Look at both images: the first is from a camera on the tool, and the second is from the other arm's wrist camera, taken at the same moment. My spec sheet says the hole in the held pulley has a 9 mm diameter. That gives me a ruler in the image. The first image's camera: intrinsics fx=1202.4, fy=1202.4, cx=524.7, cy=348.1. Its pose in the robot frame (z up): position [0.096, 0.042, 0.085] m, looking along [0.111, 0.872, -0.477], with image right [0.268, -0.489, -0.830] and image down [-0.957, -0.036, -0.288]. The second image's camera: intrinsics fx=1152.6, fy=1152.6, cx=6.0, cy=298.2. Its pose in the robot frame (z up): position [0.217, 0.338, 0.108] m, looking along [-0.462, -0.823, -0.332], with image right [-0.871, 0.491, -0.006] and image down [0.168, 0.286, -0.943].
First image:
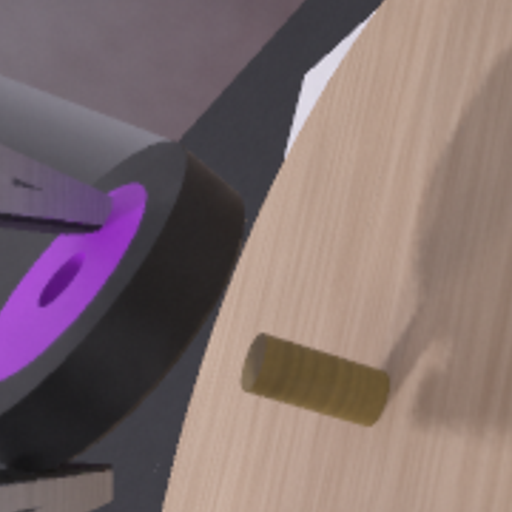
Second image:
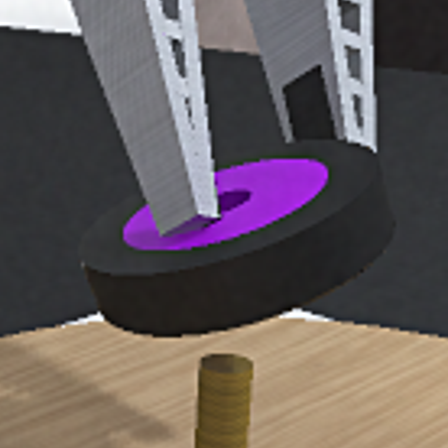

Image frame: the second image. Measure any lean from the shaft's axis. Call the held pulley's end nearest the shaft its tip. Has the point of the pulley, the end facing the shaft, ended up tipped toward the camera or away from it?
Away from it

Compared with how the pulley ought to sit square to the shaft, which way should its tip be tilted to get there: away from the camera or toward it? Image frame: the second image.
Toward it

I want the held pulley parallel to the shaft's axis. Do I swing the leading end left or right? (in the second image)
Left

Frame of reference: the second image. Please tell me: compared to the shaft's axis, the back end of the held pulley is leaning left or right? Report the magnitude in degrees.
Left, 19.6°

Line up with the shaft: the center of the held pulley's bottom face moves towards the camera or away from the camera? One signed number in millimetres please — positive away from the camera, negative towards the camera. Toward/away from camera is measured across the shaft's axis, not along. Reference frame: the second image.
1.4
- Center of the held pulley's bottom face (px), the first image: [126, 326]
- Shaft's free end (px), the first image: [253, 362]
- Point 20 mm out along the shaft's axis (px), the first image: [110, 318]
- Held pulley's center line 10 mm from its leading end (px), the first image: [64, 282]
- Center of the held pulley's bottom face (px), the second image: [242, 264]
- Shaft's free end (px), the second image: [226, 363]
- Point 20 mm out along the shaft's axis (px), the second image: [233, 244]
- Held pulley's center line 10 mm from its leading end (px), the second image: [223, 205]
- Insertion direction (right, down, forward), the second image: [0.01, 0.94, 0.33]
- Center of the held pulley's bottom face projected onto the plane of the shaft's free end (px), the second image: [235, 367]
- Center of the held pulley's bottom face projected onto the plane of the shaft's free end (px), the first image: [248, 363]
